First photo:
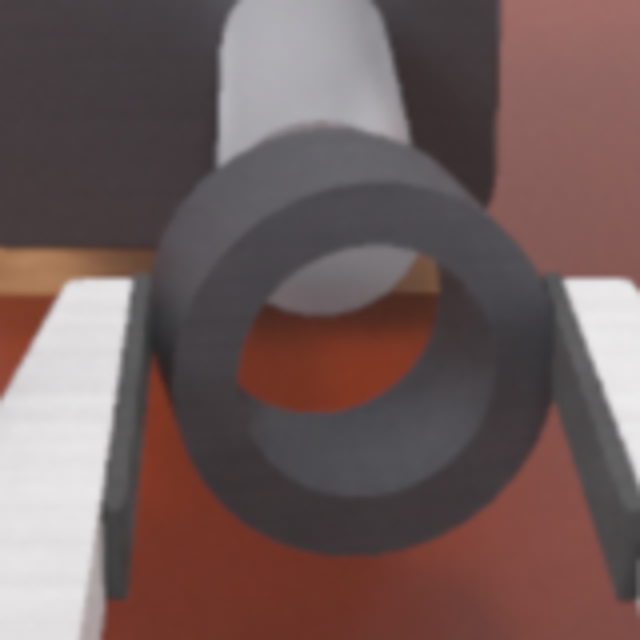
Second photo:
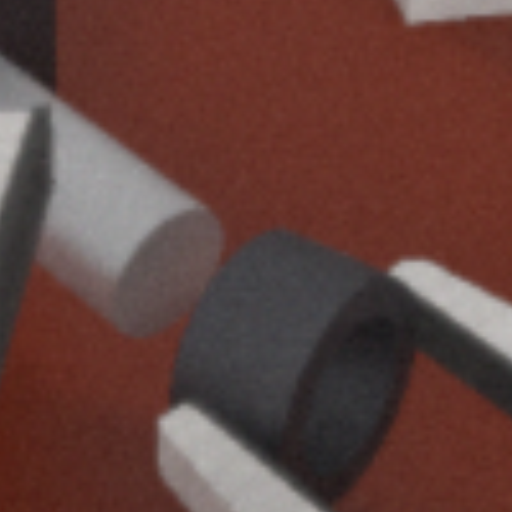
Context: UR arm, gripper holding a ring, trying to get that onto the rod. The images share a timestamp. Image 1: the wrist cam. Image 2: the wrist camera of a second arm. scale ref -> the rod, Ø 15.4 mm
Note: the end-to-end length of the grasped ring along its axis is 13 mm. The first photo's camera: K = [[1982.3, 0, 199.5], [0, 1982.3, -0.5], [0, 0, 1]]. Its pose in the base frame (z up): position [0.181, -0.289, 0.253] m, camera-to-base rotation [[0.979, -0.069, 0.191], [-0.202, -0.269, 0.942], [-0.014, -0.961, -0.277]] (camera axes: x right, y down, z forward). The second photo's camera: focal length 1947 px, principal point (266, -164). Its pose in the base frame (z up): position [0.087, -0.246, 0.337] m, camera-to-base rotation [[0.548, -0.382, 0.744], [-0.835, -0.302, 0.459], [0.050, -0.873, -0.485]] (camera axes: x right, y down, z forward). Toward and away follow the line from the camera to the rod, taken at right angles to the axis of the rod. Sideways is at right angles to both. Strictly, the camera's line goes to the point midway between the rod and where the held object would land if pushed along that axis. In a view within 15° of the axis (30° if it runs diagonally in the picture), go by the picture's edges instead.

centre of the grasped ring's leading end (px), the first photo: (322, 300)
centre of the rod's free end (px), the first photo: (320, 218)
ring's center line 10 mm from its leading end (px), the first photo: (356, 353)
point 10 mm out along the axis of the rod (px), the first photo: (325, 274)
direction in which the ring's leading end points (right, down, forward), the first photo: [-0.15, -0.19, 0.97]
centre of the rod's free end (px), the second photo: (168, 273)
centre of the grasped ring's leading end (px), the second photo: (242, 342)
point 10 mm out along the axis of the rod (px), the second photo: (233, 324)
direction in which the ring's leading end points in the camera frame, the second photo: [-0.81, -0.25, 0.54]
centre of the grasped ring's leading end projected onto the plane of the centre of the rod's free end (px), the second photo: (166, 282)
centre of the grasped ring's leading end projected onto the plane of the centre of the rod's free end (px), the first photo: (317, 233)

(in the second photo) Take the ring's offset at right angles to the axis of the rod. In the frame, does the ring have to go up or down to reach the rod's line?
It has to go up in the frame.

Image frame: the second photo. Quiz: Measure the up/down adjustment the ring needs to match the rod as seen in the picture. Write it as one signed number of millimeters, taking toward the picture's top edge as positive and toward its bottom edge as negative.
+0.9 mm

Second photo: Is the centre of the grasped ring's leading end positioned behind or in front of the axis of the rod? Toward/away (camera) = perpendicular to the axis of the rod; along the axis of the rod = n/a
behind

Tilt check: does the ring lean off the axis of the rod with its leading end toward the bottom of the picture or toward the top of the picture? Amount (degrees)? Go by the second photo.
down, 11 degrees

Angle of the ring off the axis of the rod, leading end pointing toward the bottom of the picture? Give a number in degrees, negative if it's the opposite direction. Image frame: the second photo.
11

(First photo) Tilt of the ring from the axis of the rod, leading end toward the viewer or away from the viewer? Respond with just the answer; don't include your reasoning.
away

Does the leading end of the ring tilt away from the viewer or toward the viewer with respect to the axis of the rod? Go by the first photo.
away
